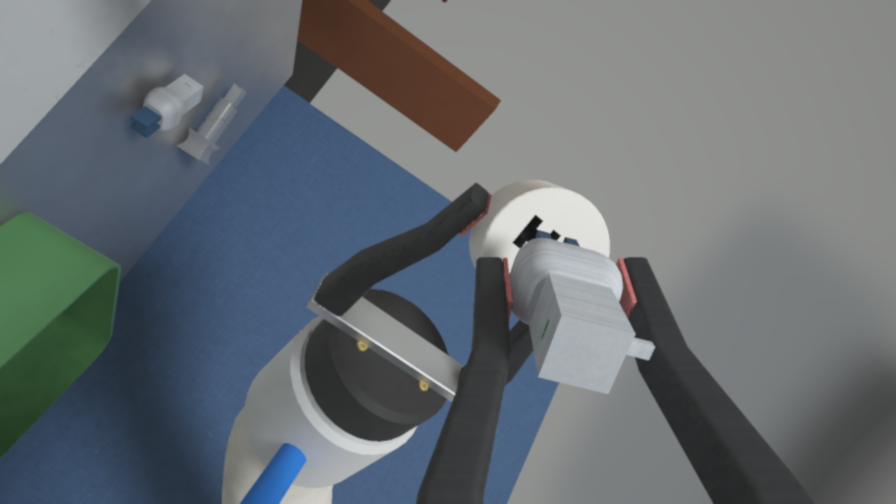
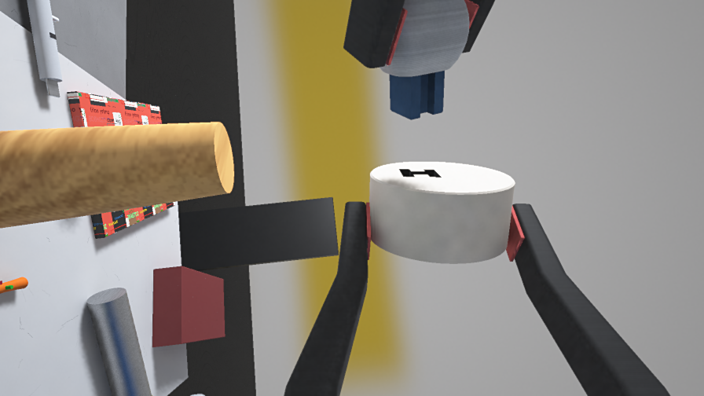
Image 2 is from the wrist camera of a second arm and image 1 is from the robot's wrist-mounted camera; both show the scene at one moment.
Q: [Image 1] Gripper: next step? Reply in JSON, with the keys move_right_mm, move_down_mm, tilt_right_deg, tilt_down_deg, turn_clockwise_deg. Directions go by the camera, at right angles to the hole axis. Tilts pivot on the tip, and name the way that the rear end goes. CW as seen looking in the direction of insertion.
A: {"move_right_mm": 2.1, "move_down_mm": 1.0, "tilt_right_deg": 12, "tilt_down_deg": -7, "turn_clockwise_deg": 25}
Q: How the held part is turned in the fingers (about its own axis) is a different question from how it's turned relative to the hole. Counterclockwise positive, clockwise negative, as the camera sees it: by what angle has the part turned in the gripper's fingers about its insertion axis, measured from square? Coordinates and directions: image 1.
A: -14°
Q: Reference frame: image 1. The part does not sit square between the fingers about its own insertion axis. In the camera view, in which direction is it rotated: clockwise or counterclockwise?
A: Clockwise
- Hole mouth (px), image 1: x=536, y=239
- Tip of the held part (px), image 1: x=550, y=251
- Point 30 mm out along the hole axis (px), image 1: x=570, y=264
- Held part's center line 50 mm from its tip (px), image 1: x=581, y=342
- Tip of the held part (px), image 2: x=416, y=111
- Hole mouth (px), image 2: x=419, y=173
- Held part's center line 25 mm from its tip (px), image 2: x=416, y=25
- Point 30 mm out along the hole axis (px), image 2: x=425, y=77
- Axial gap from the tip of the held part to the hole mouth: 19.6 mm
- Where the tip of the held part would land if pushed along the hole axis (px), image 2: x=412, y=173
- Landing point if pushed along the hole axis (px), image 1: x=530, y=236
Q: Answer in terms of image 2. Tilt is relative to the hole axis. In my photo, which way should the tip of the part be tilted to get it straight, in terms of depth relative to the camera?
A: Toward the camera
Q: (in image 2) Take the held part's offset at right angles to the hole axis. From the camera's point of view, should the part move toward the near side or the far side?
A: Toward the far side.
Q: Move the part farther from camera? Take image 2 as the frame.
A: Yes
